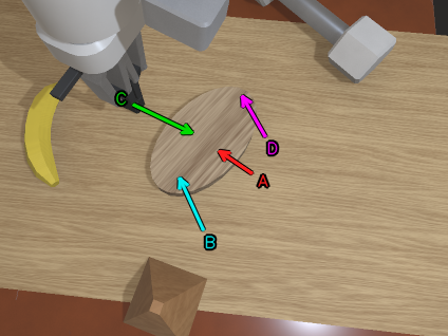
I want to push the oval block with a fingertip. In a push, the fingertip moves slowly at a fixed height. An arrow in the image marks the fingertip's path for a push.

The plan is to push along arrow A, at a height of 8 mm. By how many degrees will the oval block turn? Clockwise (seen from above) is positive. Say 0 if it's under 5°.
0
